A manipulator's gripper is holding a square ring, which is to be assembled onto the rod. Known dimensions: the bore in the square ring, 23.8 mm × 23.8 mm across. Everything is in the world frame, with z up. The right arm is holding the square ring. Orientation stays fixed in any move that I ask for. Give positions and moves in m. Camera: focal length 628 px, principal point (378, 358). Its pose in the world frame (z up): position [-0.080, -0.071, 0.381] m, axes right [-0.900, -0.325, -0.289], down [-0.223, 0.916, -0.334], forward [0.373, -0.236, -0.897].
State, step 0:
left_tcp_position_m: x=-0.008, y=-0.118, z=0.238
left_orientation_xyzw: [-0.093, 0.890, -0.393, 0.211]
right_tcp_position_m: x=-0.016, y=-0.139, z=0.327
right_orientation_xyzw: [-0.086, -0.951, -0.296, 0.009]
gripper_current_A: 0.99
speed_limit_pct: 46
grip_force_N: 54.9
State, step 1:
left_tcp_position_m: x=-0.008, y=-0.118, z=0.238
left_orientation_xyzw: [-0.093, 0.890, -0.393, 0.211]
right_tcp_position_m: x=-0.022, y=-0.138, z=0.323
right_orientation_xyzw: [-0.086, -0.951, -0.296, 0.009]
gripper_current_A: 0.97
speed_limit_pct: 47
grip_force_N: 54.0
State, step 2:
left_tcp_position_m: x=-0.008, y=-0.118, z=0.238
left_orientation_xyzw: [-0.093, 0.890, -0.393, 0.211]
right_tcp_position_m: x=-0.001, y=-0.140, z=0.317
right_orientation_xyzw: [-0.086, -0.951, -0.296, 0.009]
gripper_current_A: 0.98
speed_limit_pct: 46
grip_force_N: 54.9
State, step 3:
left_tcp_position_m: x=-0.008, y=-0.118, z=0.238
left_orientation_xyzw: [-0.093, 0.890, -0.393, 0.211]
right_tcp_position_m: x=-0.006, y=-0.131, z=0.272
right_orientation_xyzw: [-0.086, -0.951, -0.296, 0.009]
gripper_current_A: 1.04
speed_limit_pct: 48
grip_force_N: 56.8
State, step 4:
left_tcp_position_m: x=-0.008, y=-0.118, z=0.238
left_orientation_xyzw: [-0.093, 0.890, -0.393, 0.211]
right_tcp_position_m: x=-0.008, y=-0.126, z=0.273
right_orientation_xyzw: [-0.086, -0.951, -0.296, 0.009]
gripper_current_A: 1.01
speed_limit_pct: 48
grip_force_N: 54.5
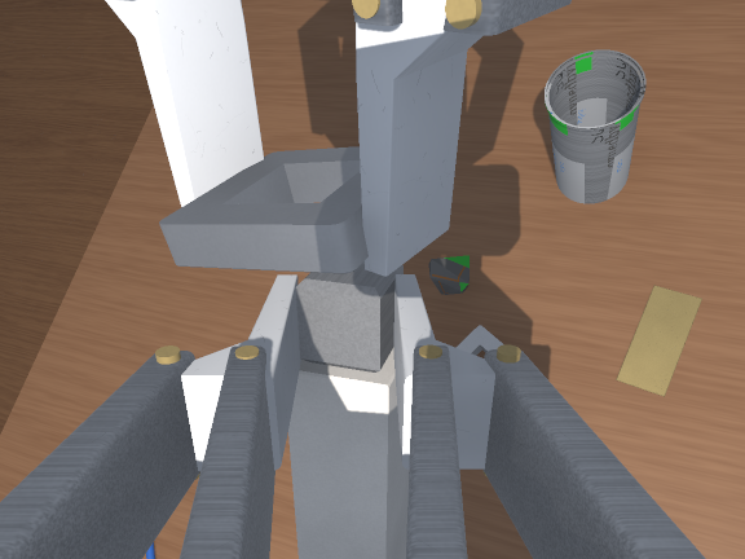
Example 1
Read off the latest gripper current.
1.01 A
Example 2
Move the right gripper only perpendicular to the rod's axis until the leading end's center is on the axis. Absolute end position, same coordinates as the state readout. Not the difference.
x=-0.007, y=-0.140, z=0.260
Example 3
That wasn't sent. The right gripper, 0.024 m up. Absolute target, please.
x=-0.008, y=-0.126, z=0.297
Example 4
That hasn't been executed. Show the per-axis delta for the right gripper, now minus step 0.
x=0.008, y=0.013, z=-0.054
